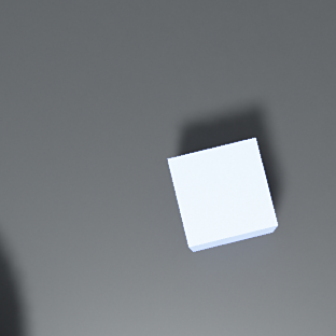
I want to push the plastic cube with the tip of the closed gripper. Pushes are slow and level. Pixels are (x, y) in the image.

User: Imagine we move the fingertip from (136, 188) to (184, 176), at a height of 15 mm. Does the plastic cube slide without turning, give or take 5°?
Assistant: No.
